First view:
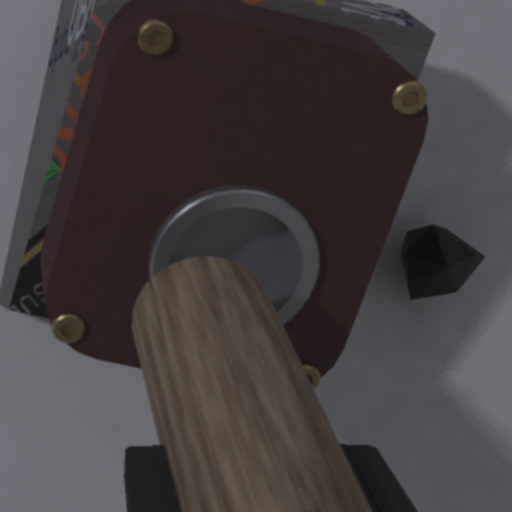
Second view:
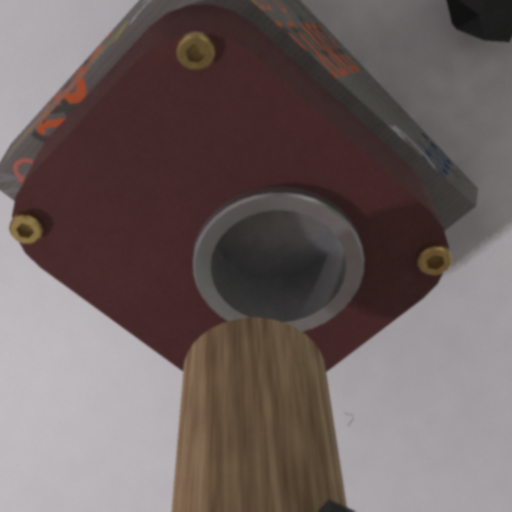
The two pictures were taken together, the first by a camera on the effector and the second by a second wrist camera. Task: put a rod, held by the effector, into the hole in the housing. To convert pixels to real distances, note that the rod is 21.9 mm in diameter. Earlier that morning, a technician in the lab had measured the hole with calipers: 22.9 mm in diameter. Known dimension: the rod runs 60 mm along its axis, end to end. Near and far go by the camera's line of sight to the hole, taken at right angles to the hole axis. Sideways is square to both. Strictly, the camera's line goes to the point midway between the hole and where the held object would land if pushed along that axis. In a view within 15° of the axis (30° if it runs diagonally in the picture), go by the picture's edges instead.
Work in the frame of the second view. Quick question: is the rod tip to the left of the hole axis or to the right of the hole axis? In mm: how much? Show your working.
Tip at (254, 374), hole at (278, 268)
Gap along the axis ≈ 17.3 mm
Pushed straight in, it lands at (251, 304)
Its miss has a component of 28.4 px left
Scale that way ≈ 5.84 px/mm
Offset = 28.4 / 5.84 = 4.9 mm
So: 4.9 mm left

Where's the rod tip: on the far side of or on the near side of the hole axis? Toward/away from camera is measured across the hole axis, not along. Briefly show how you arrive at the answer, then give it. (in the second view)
The second view: tip at (254, 374), hole at (278, 268)
The first view: tip at (201, 319), hole at (235, 268)
Let g be the gap along the axis, d the offset away from the second view's camera, and s the offset to the right in the second view
s ≈ -4.9 mm
In the second view it looks 15.8 mm out along the axis: 0.57 g + 0.82 d + 0.03 s = 15.8
In the first view it looks -8.0 mm across the axis (right is positive): -0.99 d + 0.14 s = -8.0
Solving: g = 17.3 mm, d = 7.4 mm
So: far side
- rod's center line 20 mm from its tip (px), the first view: (227, 390)
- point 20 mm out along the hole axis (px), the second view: (285, 347)
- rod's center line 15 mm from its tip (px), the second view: (256, 452)
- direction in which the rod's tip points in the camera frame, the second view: [0.05, -0.42, 0.90]
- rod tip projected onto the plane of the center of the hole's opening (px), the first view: (183, 268)
